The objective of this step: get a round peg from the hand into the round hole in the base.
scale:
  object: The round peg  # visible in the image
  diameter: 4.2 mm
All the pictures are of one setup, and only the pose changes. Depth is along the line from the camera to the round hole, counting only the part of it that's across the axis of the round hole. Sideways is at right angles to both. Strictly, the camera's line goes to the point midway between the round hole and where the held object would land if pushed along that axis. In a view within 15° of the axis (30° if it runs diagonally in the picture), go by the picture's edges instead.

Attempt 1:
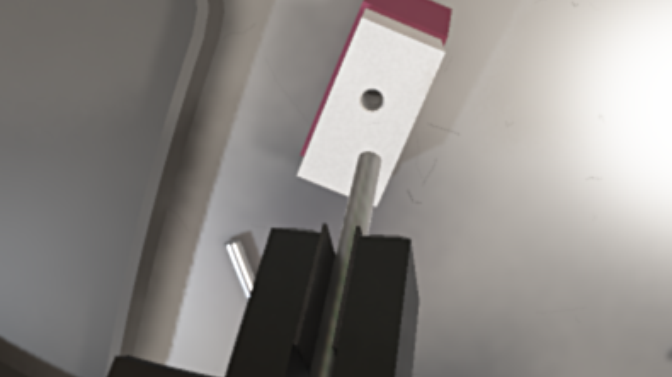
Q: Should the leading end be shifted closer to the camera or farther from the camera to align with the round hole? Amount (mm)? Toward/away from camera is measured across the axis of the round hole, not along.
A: Closer, 5.3 mm

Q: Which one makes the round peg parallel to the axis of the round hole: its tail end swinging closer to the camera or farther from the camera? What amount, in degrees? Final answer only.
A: Closer, 24°
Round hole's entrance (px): (372, 100)
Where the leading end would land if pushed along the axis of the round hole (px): (374, 126)

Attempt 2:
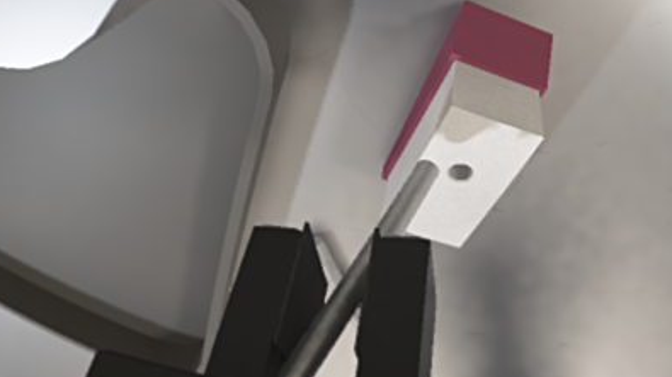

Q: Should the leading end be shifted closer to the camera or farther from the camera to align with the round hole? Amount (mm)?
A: Farther, 7.1 mm
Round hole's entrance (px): (460, 173)
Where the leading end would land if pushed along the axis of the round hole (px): (431, 143)

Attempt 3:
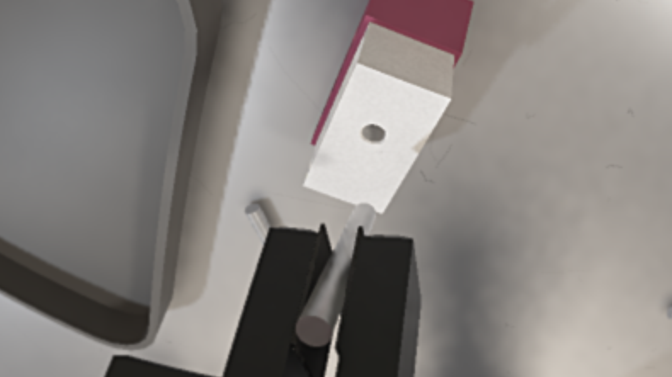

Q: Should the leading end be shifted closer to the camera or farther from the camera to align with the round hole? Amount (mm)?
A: Closer, 8.3 mm

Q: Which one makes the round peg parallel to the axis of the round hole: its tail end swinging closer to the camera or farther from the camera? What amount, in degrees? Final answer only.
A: Farther, 32°
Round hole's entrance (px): (373, 134)
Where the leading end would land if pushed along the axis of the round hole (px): (374, 165)

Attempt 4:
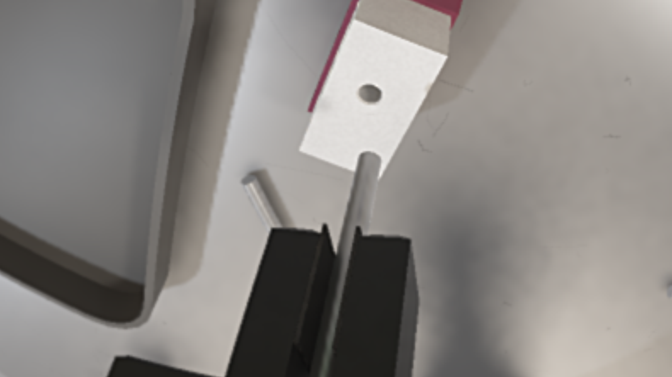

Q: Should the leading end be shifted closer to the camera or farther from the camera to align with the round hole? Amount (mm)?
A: Closer, 2.8 mm

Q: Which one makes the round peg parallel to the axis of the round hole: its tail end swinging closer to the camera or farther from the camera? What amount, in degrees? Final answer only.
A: 0°
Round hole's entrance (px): (369, 94)
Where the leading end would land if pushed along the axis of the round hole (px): (380, 109)

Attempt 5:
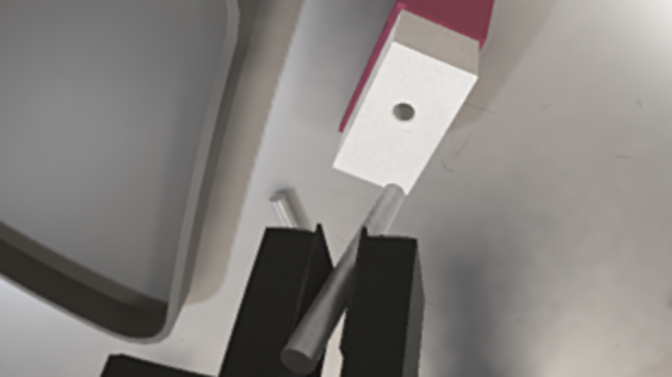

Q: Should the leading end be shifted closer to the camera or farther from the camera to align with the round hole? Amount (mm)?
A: Closer, 3.0 mm

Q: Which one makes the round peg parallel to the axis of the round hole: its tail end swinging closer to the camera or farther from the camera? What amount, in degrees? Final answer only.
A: Farther, 15°
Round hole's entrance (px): (403, 112)
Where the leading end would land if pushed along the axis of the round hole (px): (405, 125)

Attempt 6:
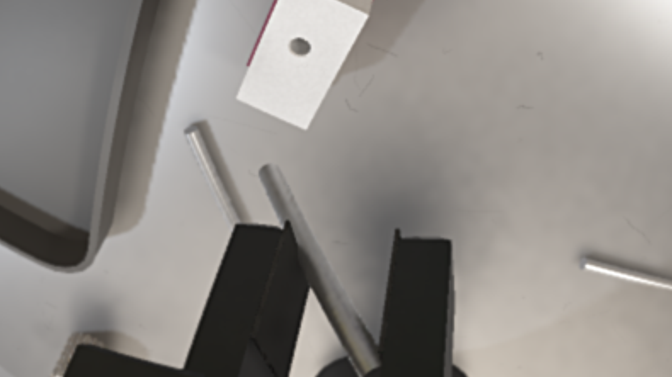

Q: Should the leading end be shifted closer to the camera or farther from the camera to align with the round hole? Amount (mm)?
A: Closer, 4.9 mm

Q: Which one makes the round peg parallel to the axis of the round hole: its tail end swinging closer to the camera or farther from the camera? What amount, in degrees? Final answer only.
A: Farther, 19°
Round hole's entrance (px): (300, 47)
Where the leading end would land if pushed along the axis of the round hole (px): (304, 68)

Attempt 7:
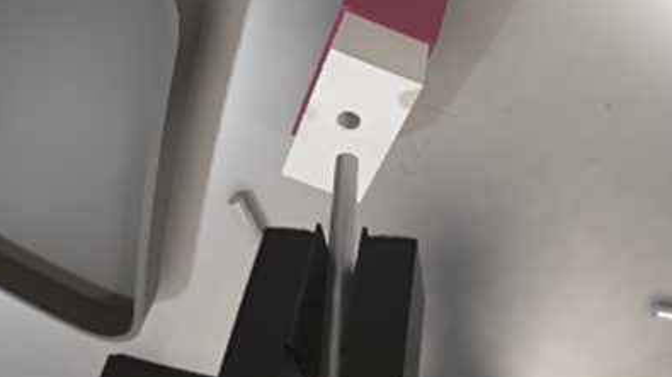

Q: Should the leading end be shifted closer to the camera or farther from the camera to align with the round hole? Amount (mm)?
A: Farther, 1.8 mm

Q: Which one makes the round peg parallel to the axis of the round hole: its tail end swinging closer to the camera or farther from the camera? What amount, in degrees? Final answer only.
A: Farther, 3°
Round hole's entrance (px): (348, 121)
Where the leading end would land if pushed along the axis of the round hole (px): (358, 117)

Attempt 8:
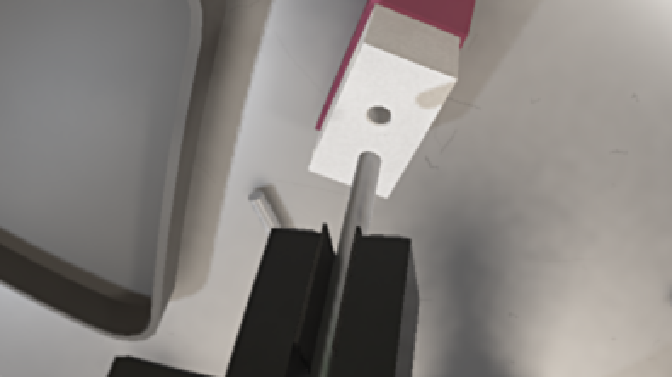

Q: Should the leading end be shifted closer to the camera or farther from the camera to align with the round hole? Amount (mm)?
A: 0.0 mm

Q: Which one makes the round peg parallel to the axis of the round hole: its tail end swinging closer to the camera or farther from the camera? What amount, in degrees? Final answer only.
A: 0°
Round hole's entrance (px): (379, 116)
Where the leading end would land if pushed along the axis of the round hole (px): (379, 116)
